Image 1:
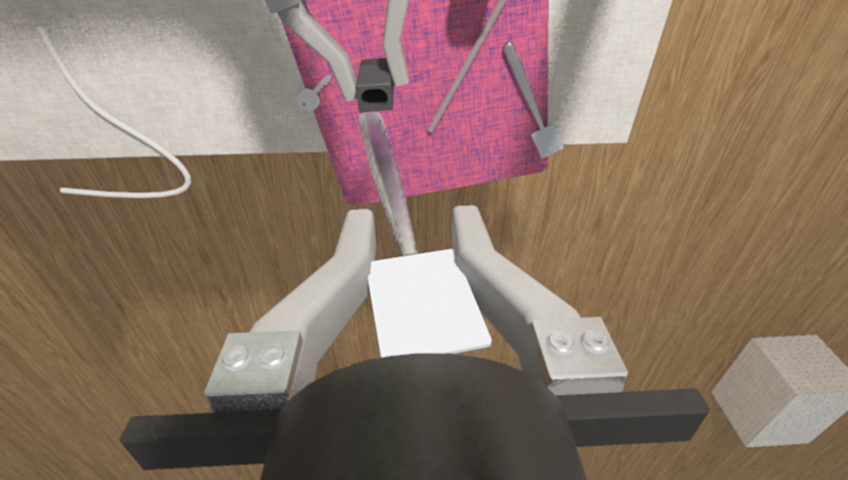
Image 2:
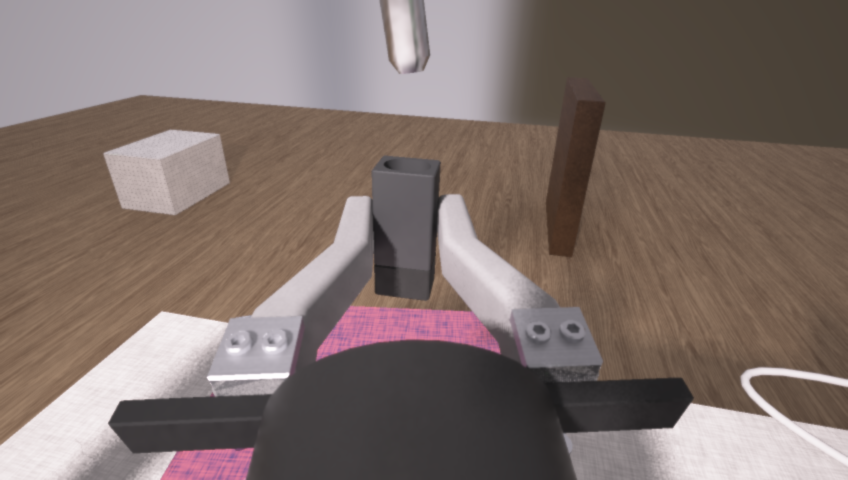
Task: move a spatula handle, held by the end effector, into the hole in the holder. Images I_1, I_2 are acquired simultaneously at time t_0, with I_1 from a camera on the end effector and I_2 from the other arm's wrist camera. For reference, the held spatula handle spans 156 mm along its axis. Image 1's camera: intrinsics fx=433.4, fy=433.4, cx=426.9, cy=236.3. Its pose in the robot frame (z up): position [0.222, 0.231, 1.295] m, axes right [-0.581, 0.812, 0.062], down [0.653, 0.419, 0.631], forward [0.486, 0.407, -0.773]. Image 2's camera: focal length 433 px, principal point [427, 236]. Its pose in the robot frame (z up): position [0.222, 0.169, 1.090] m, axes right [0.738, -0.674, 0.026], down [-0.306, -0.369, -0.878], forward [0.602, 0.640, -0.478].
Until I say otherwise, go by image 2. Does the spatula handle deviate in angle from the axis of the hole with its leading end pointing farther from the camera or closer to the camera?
Closer
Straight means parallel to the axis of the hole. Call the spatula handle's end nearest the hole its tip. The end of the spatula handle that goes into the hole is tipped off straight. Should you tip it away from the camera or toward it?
away
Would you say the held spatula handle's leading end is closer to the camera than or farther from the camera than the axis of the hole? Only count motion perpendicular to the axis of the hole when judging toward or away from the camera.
Closer
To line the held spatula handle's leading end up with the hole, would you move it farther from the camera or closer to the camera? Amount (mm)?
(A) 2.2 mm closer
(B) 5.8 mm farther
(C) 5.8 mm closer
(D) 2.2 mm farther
D
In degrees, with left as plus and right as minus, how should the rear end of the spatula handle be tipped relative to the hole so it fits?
-9°
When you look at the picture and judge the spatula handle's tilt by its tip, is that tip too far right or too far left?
The tip is too far right.
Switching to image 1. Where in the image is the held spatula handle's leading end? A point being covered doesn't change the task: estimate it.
[369, 116]
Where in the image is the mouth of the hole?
[374, 98]
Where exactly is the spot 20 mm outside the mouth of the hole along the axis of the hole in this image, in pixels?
[372, 112]
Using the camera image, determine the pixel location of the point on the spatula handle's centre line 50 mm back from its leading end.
[382, 161]
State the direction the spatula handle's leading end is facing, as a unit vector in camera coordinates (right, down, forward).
[-0.22, -0.62, 0.75]
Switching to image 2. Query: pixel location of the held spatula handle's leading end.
[411, 72]
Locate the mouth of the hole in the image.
[407, 165]
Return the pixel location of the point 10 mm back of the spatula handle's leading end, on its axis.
[406, 35]
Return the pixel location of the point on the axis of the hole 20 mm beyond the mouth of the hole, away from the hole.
[408, 104]
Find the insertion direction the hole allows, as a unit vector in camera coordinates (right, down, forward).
[-0.04, 0.88, 0.48]
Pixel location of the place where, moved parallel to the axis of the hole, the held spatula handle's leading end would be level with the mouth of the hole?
[409, 167]
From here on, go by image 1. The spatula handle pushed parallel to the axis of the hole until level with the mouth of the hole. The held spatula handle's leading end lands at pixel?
[371, 95]
